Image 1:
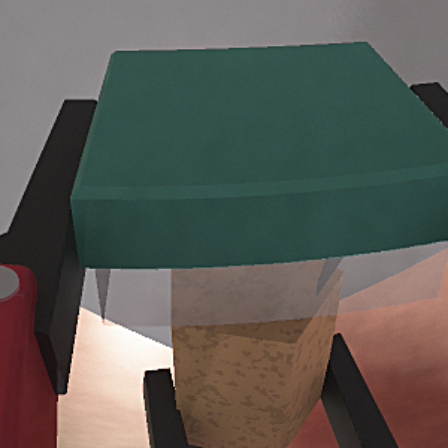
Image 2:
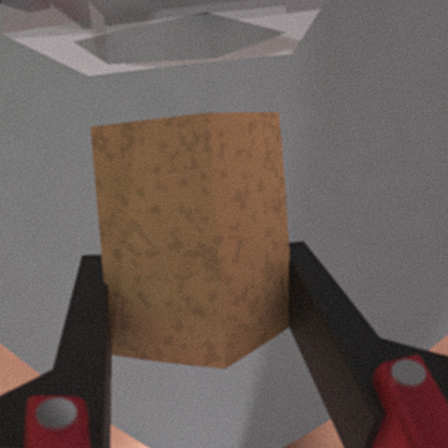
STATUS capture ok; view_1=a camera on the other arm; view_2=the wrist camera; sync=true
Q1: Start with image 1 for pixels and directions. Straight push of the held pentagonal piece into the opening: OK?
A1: Yes. It's lined up and straight, so push it straight in.
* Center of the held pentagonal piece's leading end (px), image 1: [249, 281]
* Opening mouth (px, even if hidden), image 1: [257, 226]
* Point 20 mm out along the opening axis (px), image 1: [253, 308]
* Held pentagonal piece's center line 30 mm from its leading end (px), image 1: [244, 378]
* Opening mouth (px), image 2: [177, 43]
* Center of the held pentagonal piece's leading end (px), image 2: [182, 121]
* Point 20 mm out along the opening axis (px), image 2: [188, 156]
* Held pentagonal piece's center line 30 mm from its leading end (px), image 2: [195, 286]
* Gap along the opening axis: 13.8 mm
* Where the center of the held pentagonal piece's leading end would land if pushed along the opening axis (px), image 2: [174, 45]
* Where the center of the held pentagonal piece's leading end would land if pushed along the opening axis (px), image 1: [251, 222]
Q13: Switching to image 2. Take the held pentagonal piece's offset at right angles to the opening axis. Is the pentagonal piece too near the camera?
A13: No
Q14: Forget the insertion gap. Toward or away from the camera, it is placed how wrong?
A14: Too far away from the camera
